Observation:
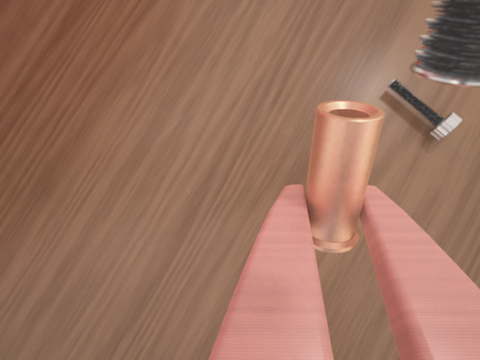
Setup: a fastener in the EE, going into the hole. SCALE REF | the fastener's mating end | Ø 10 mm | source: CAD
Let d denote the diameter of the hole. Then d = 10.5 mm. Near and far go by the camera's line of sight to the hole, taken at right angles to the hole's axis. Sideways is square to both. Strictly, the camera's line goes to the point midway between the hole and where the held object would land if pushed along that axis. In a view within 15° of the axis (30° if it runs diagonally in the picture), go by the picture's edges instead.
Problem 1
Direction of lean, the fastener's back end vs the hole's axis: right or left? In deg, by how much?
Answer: Right, 3°
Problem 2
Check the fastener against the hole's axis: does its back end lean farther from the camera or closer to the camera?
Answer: Closer
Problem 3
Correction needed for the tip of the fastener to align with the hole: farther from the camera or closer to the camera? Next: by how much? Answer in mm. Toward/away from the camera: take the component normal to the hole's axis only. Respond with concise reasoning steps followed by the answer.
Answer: Tip at (451, 75), hole at (349, 109)
Gap along the axis ≈ 16.1 mm
Pushed straight in, it lands at (412, 186)
Its miss has a component of 62.3 px closer to the camera
Scale that way ≈ 1.79 px/mm
Offset = 62.3 / 1.79 = 34.8 mm
So: Farther, 34.8 mm
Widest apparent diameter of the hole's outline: 42 px
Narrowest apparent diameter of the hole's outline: 12 px
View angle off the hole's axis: 73°
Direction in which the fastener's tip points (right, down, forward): [-0.03, 0.82, 0.57]
